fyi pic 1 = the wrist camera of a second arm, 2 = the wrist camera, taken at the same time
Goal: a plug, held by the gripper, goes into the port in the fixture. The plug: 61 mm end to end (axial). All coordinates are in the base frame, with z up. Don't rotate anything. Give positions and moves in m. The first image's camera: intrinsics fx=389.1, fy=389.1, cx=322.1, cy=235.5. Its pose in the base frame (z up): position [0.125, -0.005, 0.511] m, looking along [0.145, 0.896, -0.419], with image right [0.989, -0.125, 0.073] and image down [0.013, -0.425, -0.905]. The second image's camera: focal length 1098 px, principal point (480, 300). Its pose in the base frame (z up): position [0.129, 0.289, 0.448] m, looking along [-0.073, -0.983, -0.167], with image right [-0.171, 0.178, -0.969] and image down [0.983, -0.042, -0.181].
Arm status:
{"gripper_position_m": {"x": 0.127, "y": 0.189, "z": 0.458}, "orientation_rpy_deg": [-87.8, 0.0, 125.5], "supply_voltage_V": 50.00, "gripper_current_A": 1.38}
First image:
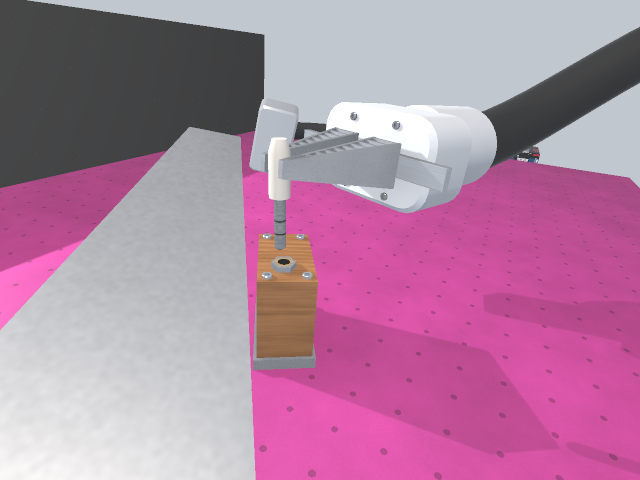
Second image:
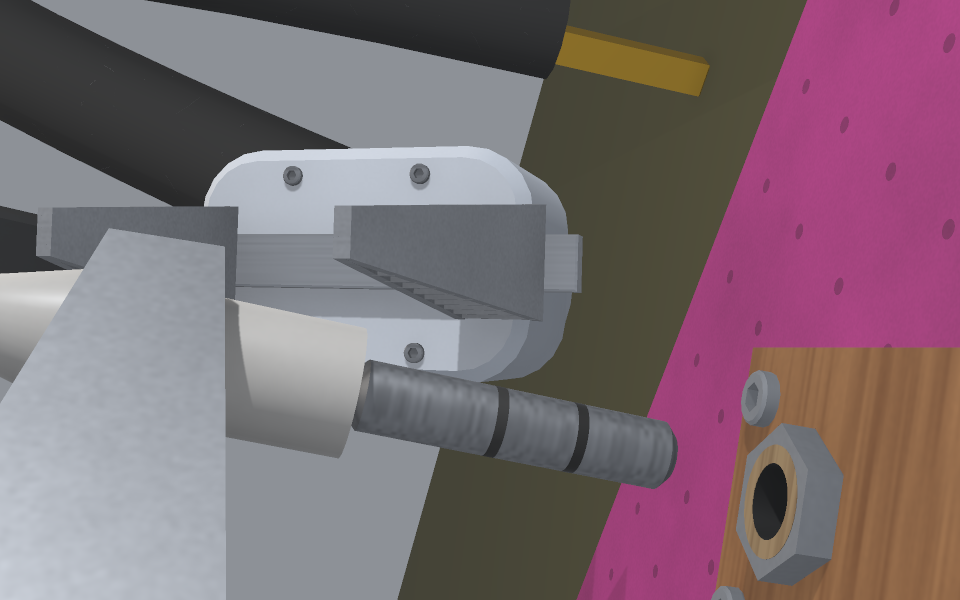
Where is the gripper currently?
{"x": 0.127, "y": 0.189, "z": 0.458}

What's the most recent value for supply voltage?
50.00 V

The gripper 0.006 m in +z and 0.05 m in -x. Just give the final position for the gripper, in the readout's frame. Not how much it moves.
{"x": 0.077, "y": 0.189, "z": 0.464}
